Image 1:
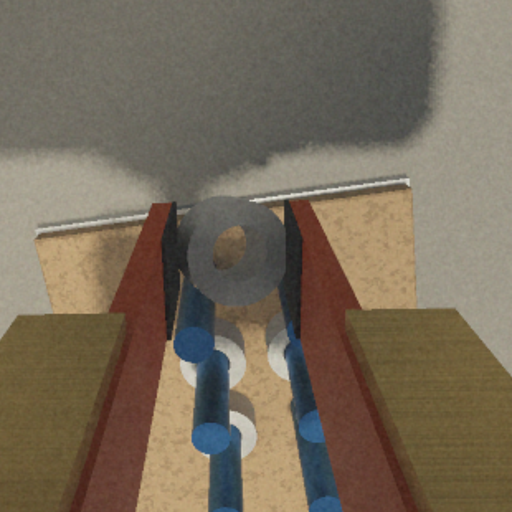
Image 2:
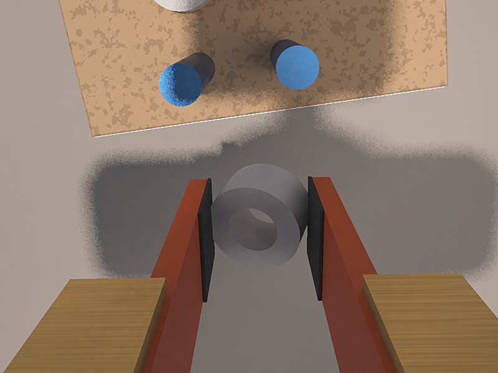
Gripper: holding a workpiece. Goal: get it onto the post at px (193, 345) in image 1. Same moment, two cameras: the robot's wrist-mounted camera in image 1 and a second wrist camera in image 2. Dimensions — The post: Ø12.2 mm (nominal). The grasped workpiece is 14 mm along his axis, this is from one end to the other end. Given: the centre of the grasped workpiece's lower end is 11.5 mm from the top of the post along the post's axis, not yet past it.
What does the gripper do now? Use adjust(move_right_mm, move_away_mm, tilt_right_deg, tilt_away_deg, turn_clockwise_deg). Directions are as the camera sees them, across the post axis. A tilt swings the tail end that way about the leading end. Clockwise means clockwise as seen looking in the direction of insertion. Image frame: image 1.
adjust(-6.0, 36.9, -17, 13, 0)
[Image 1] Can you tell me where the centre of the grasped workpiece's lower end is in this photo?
(221, 244)
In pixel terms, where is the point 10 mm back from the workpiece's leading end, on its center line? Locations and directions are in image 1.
(234, 250)
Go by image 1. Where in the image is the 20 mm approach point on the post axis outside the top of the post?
(190, 386)
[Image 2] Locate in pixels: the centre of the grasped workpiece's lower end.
(267, 203)
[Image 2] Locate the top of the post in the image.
(297, 67)
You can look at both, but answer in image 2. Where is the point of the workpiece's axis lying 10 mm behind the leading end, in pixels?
(257, 221)
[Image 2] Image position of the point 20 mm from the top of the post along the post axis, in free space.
(304, 74)
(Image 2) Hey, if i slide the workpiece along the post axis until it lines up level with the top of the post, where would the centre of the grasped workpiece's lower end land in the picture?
(266, 190)
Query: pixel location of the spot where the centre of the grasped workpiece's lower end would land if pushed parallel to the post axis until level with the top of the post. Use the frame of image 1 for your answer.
(222, 229)
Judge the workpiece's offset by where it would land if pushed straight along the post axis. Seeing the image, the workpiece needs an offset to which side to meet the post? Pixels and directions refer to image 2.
The right
